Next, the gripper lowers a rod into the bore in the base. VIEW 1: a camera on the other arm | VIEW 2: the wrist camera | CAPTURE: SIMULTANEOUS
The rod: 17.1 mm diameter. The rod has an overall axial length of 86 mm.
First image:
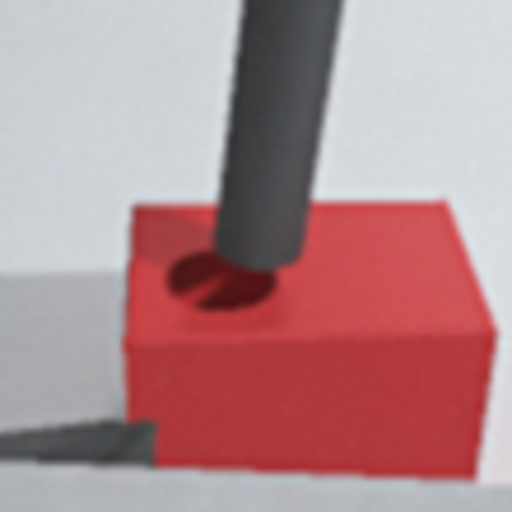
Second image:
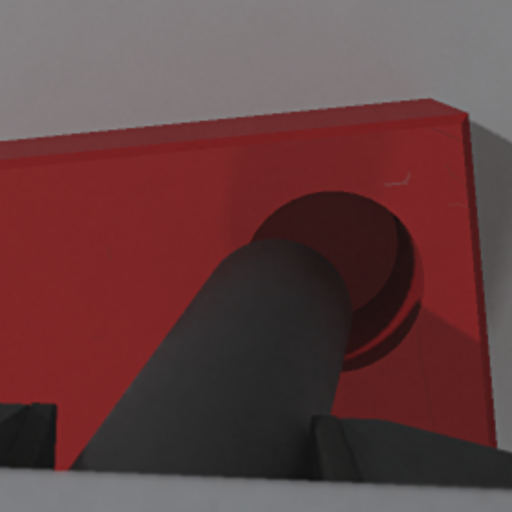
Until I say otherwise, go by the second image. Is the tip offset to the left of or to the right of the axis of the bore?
left
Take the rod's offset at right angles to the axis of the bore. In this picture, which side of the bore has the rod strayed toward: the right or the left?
It has strayed toward the left.
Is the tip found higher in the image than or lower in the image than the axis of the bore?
lower
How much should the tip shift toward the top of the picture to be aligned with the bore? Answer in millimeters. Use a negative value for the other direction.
+2.7
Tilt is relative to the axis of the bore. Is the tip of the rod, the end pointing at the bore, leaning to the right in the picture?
Yes
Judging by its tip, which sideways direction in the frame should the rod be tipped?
Left
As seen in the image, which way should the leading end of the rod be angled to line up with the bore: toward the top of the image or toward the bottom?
bottom
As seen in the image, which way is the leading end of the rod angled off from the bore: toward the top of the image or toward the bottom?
top
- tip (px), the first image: (258, 245)
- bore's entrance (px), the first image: (221, 279)
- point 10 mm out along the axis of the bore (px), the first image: (221, 232)
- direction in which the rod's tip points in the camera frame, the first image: [-0.17, 0.85, 0.50]
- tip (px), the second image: (276, 313)
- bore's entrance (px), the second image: (332, 282)
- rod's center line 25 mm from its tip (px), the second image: (251, 367)
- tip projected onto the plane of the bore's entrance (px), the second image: (275, 305)
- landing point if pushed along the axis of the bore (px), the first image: (257, 272)
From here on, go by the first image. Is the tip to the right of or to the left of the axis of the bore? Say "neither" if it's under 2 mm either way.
right
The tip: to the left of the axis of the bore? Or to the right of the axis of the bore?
right
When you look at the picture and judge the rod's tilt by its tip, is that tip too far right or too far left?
The tip is too far left.
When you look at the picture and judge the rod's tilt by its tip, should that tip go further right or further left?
The tip should go further right.
